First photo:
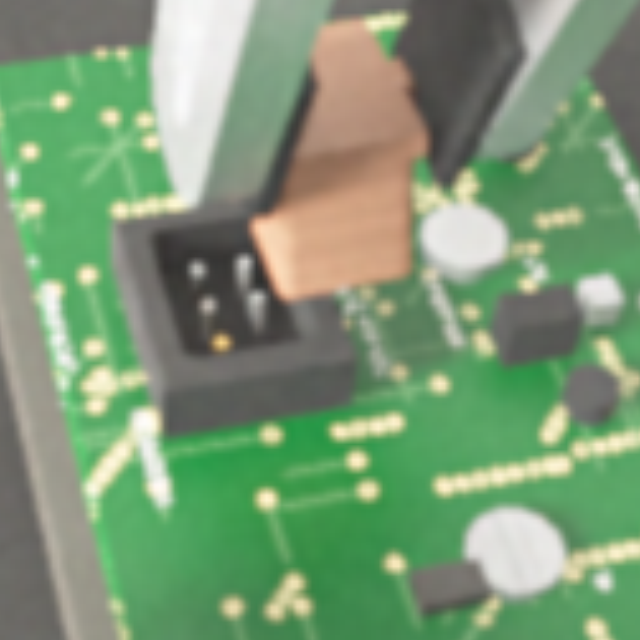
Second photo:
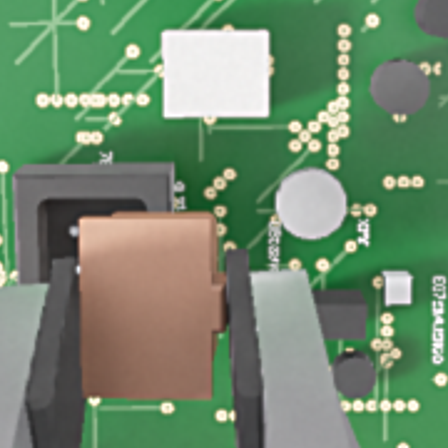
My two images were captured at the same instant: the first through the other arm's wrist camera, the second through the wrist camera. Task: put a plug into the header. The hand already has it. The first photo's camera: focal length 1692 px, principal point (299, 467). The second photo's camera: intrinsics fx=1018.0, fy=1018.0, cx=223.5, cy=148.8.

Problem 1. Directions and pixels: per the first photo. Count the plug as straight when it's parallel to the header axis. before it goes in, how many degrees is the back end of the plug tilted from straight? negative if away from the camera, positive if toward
-6°

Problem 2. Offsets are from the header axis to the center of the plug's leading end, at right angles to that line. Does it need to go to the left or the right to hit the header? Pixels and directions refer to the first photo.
left

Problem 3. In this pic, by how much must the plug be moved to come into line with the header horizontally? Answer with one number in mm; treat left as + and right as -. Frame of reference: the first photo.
+7.4 mm

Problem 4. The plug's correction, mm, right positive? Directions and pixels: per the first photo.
-7.4 mm

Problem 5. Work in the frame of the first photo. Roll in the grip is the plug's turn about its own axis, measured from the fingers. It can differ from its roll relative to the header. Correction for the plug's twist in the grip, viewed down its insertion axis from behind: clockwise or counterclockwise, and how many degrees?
Counterclockwise 3°

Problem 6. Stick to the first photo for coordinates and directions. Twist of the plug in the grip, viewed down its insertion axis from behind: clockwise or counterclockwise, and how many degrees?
Clockwise 3°

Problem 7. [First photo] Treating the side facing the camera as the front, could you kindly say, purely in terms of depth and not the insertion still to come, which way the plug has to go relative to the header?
Toward the front

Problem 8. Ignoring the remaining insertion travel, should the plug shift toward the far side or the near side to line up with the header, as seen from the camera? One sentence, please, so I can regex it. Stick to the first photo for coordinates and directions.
It should shift toward the near side.

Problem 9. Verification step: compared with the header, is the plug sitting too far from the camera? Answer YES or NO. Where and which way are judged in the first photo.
YES

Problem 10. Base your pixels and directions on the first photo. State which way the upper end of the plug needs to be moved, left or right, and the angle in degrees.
Right, 5 degrees
